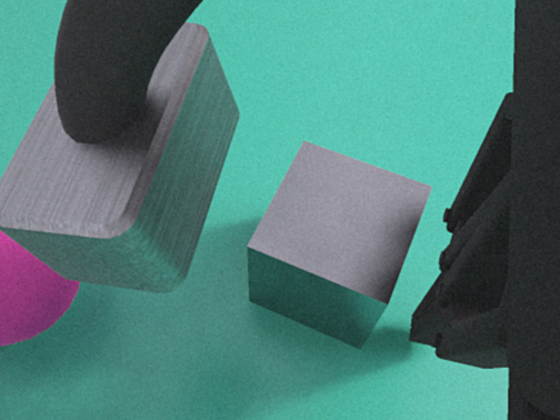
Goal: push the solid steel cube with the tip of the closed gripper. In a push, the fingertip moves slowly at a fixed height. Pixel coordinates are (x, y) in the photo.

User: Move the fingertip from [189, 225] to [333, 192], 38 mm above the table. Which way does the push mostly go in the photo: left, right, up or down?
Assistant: right

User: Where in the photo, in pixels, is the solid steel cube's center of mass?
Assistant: [333, 248]

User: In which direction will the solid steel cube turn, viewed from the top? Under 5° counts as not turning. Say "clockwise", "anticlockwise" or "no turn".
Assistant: clockwise
